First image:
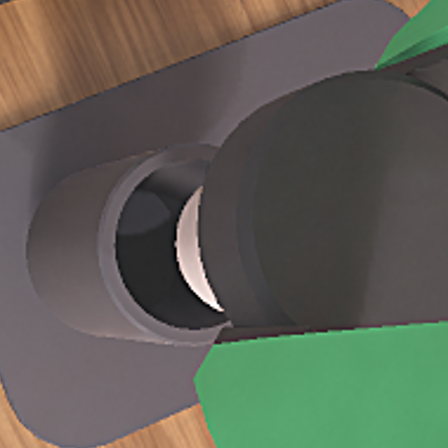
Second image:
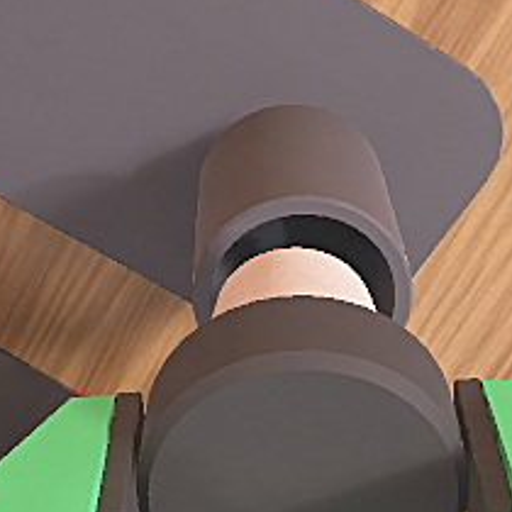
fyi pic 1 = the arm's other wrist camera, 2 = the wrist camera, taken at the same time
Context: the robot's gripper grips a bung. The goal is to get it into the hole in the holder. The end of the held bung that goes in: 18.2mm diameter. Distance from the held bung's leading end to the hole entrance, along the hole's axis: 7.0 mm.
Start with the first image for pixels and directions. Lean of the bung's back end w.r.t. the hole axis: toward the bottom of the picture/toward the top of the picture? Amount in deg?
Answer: Up, 2°
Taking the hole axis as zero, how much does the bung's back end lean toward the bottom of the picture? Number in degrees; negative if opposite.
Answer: -2
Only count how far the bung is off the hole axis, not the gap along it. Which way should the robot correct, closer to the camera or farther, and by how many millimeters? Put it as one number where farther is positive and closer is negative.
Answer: -2.2 mm
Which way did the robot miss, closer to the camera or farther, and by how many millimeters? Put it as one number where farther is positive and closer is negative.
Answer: +2.2 mm
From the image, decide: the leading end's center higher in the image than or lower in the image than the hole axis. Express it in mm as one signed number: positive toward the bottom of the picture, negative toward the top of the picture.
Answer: 0.2
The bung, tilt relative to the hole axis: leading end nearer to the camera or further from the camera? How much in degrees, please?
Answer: Further, 1°
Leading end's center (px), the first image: (243, 243)
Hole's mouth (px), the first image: (195, 244)
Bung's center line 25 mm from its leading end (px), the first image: (377, 221)
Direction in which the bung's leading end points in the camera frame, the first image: [-0.19, 0.00, 0.98]
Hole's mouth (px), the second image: (302, 298)
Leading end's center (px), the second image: (294, 317)
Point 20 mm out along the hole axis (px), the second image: (314, 411)
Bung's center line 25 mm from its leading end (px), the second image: (302, 492)
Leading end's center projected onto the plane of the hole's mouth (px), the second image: (290, 282)
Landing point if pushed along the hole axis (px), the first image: (213, 245)
